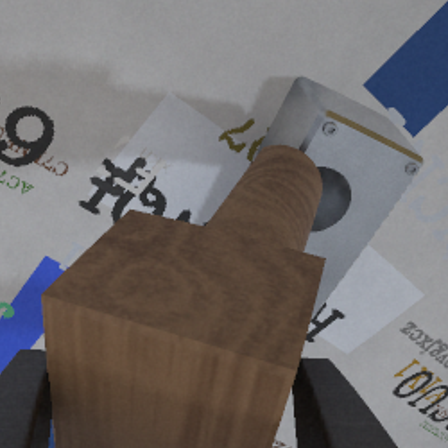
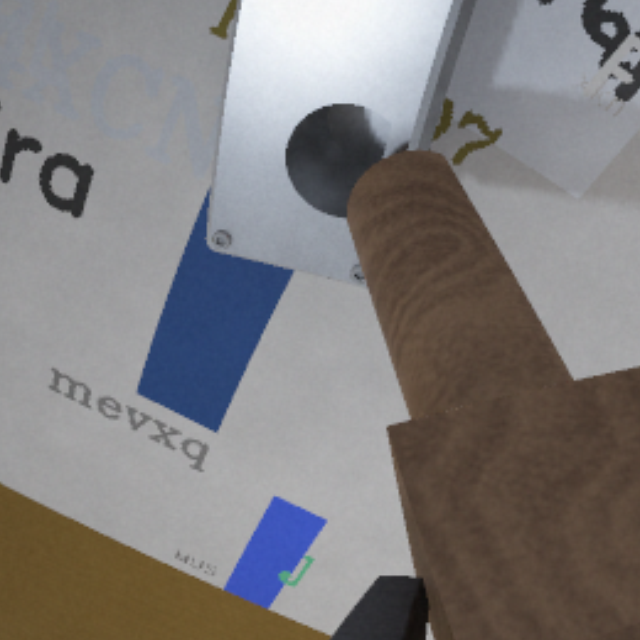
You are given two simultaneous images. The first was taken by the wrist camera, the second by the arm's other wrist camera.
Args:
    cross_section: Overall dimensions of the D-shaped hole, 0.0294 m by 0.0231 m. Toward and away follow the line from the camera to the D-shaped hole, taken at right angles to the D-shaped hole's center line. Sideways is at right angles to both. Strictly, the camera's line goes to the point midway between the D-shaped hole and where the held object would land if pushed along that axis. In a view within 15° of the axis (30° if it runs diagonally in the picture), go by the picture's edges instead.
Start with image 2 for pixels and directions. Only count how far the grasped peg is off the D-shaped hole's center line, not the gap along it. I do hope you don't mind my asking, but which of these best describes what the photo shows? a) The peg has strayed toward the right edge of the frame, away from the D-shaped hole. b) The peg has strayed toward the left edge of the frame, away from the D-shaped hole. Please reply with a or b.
a
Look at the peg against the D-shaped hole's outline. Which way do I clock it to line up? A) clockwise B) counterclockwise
A
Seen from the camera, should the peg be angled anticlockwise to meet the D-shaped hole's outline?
No
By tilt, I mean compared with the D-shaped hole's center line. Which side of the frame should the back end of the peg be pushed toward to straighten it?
Left
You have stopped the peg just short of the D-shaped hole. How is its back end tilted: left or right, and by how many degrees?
Right, 23°
